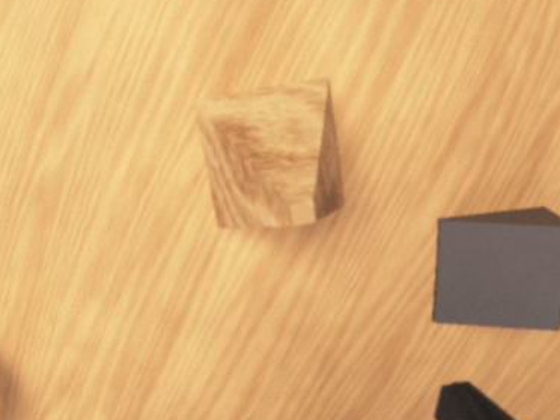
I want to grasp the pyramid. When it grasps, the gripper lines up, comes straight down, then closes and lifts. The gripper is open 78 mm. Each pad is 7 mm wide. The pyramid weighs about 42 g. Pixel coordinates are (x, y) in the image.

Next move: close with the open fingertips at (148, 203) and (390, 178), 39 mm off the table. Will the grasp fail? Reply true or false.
false
